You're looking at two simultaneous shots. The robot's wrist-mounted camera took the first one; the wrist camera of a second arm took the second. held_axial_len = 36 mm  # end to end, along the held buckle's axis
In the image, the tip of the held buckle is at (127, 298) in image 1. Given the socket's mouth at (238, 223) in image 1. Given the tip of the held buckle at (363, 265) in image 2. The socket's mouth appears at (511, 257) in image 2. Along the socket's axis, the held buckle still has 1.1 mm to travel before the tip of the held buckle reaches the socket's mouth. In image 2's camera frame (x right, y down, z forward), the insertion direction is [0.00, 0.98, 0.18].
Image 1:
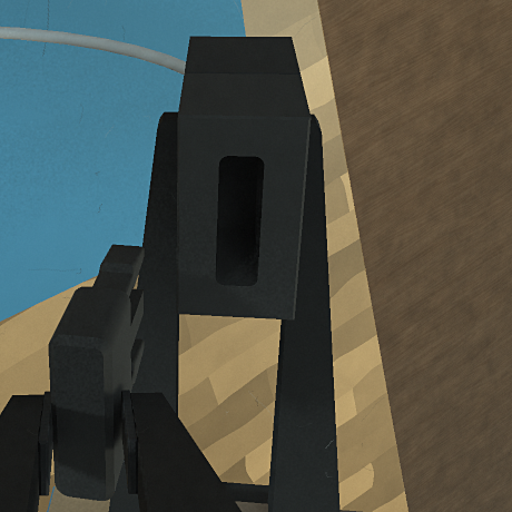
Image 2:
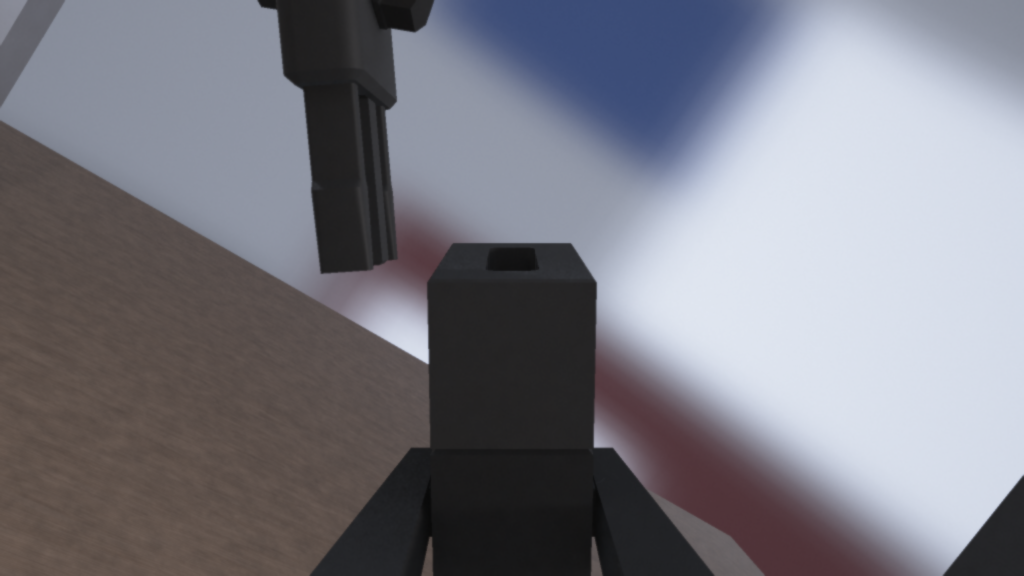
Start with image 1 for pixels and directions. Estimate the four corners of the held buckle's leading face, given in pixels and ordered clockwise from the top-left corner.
(111, 244), (144, 246), (144, 350), (112, 347)
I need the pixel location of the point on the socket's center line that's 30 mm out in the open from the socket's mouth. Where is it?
(241, 329)
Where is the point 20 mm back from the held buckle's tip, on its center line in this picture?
(104, 361)
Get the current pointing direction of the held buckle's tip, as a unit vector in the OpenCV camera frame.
[0.21, -0.36, 0.91]
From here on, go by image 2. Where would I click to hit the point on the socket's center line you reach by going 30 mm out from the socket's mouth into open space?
(511, 39)
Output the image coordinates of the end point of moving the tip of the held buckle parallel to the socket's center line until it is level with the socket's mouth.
(363, 274)
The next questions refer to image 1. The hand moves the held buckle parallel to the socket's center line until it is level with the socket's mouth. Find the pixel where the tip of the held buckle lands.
(128, 295)
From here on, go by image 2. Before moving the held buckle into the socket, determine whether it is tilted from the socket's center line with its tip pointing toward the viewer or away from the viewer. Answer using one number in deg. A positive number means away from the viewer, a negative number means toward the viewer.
-5
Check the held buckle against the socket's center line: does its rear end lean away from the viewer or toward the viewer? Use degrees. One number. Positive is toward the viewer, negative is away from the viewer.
-5
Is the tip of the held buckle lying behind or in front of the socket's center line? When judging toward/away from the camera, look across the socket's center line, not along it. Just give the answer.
in front
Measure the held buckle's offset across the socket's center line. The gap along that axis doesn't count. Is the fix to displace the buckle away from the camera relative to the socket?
Yes
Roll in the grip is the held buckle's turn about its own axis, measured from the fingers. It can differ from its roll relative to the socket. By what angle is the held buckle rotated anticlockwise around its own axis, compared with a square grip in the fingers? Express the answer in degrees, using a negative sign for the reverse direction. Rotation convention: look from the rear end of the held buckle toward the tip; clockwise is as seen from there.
1
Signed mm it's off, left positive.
20 mm
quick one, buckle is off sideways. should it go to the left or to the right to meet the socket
to the right
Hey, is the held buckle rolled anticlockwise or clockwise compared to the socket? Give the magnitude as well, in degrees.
0°
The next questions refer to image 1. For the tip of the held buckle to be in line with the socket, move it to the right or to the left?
right
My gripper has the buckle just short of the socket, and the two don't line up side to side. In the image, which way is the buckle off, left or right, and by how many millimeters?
Left, 17 mm
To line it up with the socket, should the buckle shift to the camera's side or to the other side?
the camera's side
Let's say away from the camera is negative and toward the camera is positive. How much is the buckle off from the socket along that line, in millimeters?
-16 mm
